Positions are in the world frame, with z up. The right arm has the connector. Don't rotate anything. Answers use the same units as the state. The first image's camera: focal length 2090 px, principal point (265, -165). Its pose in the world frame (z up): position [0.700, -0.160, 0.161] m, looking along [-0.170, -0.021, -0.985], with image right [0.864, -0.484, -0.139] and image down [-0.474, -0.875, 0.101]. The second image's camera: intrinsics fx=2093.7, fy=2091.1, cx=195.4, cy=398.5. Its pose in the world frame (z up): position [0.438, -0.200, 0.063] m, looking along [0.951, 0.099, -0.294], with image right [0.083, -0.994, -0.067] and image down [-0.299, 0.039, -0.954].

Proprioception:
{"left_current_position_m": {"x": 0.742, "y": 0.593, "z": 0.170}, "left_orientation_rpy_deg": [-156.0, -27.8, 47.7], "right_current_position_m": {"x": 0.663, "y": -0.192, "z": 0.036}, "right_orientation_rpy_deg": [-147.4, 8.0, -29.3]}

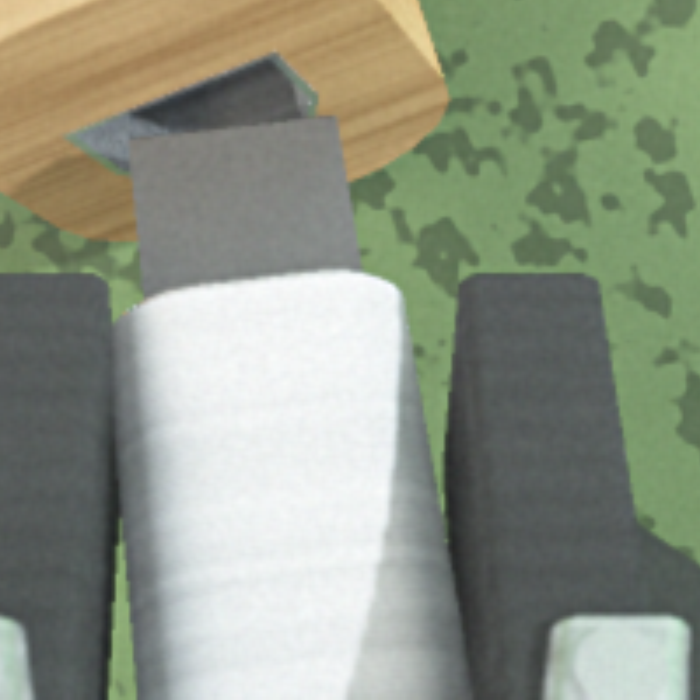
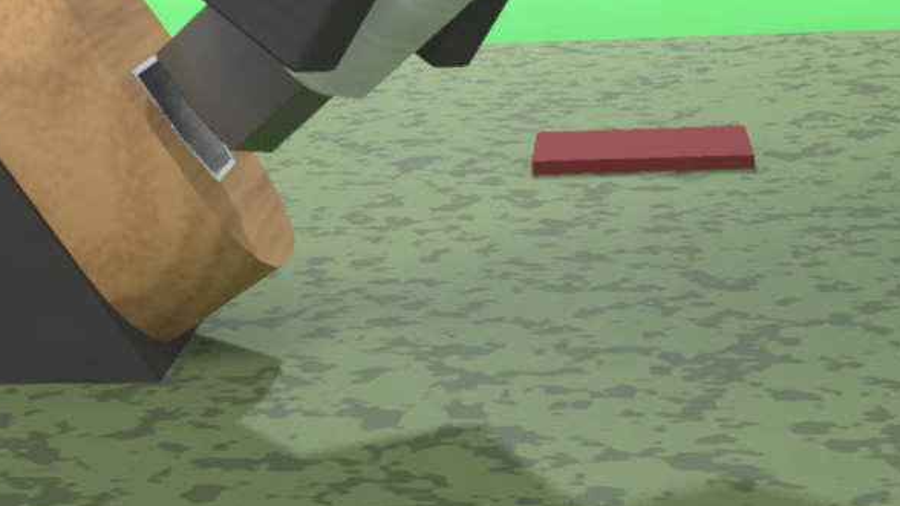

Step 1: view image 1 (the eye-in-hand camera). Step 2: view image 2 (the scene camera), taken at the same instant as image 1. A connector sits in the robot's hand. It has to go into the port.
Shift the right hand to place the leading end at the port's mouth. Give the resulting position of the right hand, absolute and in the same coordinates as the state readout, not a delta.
{"x": 0.663, "y": -0.189, "z": 0.035}
